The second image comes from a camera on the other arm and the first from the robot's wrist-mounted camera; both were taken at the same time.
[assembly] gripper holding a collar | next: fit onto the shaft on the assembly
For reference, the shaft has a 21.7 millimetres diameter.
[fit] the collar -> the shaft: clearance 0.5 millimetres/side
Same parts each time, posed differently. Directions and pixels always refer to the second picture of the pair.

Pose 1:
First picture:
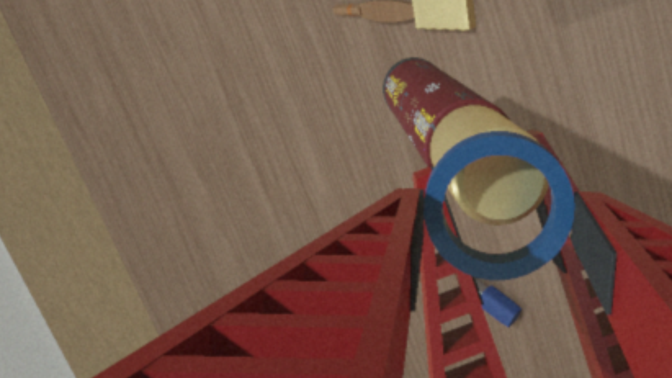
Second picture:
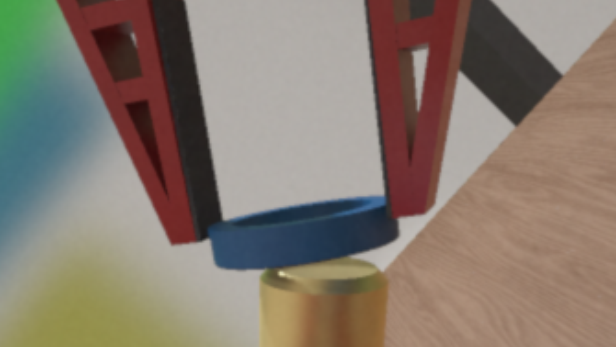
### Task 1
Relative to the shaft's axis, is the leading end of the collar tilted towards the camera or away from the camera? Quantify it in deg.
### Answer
Towards, 3°
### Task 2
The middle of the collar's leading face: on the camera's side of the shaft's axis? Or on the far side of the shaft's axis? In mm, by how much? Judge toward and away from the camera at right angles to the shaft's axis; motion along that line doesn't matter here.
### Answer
Camera's side, 3.2 mm
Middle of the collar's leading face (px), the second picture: (306, 249)

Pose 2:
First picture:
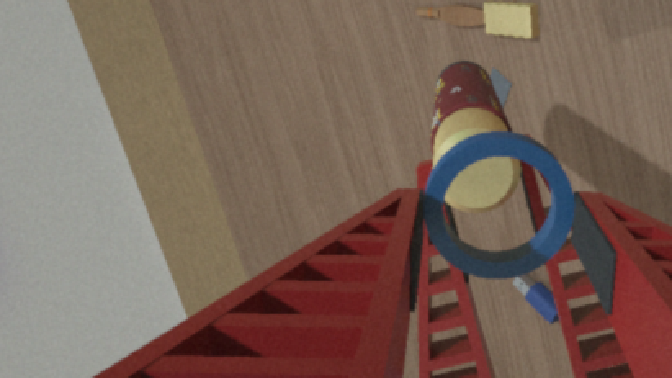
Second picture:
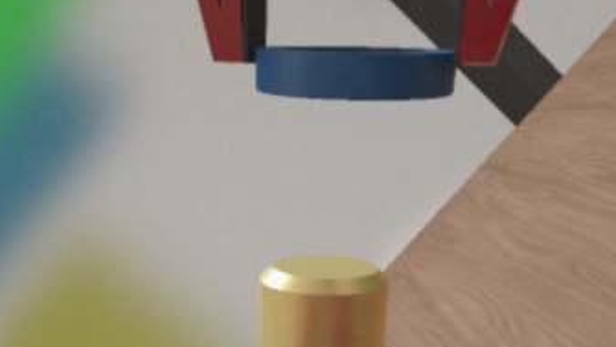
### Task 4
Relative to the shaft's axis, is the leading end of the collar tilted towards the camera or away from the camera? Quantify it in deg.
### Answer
Away, 3°
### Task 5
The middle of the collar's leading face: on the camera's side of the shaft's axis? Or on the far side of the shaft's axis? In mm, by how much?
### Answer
Far side, 0.7 mm
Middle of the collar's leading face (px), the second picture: (353, 91)

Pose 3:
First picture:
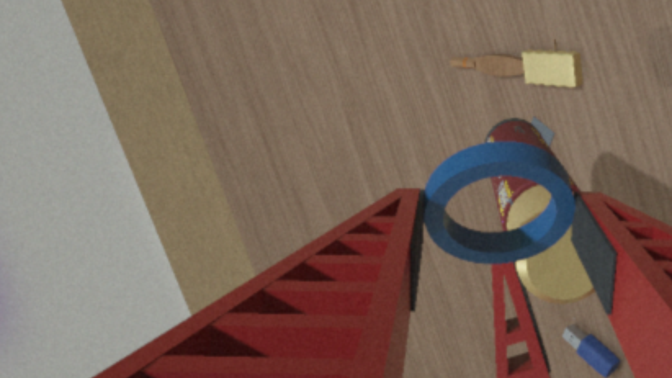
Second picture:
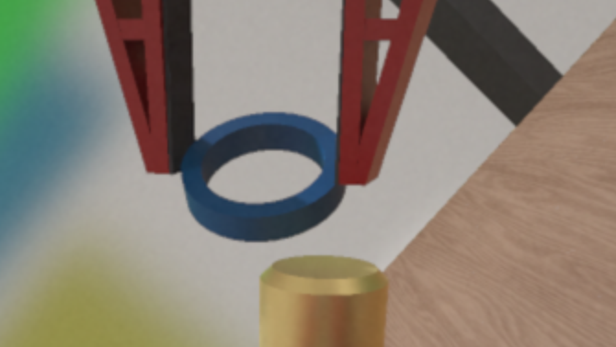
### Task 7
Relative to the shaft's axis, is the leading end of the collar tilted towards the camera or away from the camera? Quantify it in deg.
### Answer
Away, 31°
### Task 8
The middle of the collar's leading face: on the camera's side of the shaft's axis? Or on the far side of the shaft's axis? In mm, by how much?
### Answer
Far side, 21.8 mm
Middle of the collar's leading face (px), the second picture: (265, 188)

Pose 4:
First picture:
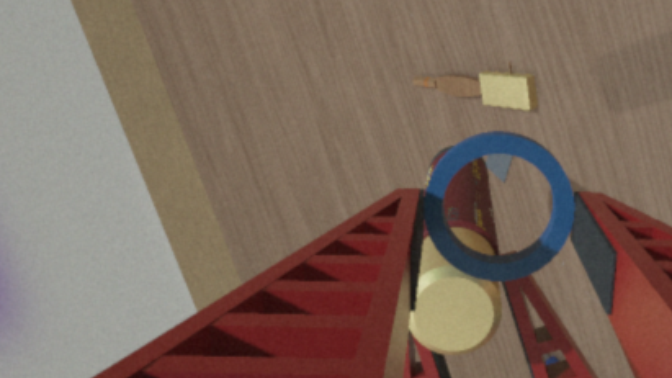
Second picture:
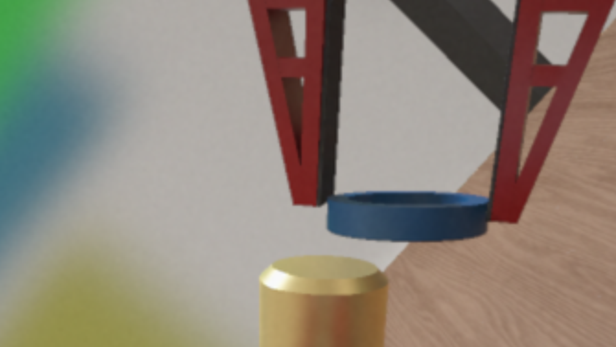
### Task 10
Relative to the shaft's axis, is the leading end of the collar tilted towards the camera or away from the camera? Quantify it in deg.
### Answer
Towards, 2°
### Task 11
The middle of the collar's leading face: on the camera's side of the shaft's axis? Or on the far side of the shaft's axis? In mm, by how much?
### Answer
Far side, 23.9 mm
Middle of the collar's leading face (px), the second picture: (405, 230)
